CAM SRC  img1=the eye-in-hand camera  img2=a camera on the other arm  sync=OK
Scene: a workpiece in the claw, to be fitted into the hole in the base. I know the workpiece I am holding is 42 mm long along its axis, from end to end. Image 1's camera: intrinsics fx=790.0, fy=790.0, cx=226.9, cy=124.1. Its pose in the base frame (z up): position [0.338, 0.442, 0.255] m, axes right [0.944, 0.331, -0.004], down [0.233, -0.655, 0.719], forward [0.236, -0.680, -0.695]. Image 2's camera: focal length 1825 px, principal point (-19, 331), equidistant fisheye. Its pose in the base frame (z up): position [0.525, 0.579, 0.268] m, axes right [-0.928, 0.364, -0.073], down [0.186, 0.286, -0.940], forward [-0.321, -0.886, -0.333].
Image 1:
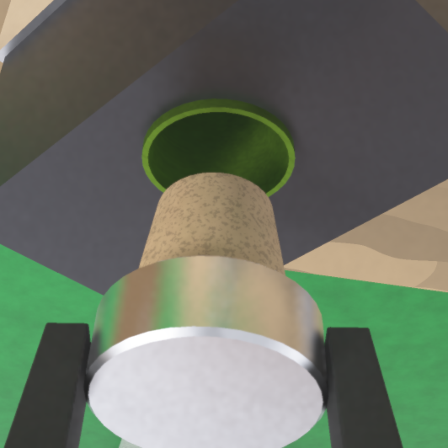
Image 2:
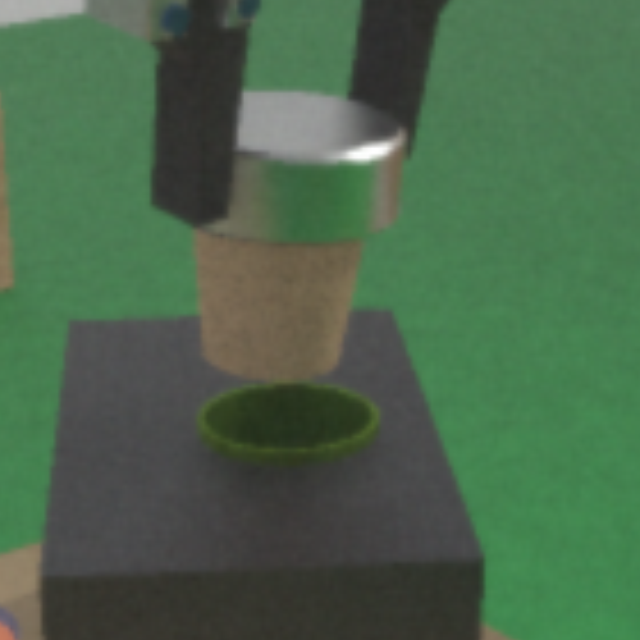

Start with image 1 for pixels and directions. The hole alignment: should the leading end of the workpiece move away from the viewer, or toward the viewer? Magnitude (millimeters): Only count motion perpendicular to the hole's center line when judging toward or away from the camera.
Toward, 4.4 mm
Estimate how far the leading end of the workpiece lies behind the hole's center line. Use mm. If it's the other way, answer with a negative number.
4.4
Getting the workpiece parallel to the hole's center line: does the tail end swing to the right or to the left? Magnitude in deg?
Right, 1°
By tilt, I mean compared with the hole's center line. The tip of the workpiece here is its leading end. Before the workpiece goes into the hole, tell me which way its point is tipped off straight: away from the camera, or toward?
Away
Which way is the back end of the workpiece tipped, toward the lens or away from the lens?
Toward the lens
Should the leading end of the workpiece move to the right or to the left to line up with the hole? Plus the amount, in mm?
Right, 0.5 mm
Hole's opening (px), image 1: (218, 161)
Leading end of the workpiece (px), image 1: (215, 213)
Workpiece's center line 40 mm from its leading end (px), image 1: (206, 392)
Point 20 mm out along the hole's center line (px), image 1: (217, 239)
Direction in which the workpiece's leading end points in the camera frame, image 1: [0.03, -0.65, 0.76]
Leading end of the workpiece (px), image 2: (270, 353)
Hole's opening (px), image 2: (288, 415)
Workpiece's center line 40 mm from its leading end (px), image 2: (284, 132)
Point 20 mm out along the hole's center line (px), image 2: (286, 307)
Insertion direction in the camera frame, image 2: [0.07, 0.94, 0.33]
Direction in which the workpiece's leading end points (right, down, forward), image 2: [0.00, 0.92, 0.38]
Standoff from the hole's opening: 10.4 mm
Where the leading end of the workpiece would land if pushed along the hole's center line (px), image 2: (271, 408)
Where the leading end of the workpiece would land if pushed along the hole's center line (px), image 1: (215, 175)
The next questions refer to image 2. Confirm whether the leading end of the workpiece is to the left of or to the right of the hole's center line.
Left
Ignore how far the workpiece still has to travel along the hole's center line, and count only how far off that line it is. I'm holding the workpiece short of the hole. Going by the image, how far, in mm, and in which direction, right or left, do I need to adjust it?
2.9 mm, right
